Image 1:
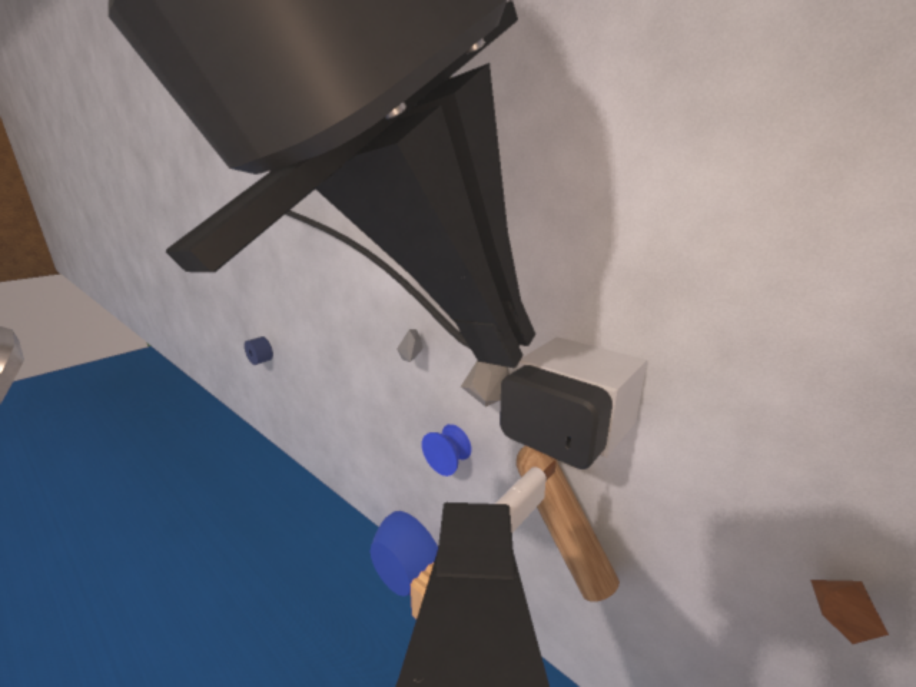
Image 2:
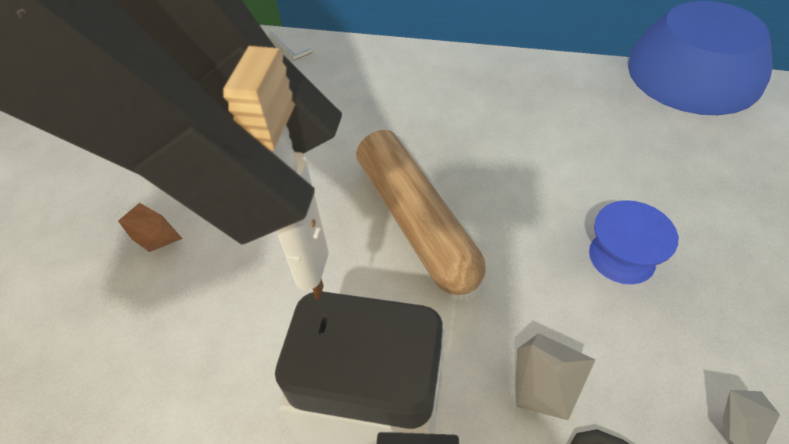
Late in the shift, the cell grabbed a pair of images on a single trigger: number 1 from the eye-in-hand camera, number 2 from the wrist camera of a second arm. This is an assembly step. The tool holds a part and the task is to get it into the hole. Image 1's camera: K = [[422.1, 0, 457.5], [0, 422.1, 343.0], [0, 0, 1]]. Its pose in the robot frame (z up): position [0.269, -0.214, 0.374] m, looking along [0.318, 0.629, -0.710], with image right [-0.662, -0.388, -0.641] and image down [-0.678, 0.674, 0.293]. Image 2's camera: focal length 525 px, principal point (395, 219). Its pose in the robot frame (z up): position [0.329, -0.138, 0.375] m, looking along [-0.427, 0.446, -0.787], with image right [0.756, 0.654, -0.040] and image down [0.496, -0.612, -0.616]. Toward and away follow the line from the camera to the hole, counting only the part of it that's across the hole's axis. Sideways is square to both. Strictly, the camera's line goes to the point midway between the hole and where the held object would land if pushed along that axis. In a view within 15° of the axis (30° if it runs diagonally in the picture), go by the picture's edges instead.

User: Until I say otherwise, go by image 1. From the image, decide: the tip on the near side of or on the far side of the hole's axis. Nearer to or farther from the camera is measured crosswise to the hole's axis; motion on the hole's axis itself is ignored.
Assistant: Far side

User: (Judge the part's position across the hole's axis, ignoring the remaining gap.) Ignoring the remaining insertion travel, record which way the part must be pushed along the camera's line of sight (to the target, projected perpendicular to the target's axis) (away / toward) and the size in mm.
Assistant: Toward, 3.4 mm

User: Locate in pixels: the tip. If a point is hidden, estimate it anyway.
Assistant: (554, 465)

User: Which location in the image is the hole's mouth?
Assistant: (568, 442)

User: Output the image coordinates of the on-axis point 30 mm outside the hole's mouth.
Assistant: (526, 484)

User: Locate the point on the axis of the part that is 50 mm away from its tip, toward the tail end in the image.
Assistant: (469, 554)

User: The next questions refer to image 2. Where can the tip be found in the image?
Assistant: (320, 292)

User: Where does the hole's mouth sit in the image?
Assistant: (323, 324)

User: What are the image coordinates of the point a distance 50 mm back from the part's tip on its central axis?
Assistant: (279, 157)

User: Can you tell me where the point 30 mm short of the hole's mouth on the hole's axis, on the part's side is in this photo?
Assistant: (303, 264)

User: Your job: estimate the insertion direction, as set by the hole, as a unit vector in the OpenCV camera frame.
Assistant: [0.04, 0.62, 0.79]

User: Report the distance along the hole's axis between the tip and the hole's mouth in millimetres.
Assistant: 10.7 mm

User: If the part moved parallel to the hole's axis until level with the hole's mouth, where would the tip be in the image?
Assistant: (325, 311)

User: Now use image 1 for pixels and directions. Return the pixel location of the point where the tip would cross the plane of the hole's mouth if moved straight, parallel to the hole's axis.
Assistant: (567, 451)

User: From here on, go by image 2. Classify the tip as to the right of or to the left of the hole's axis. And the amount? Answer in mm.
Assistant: Right, 1.8 mm
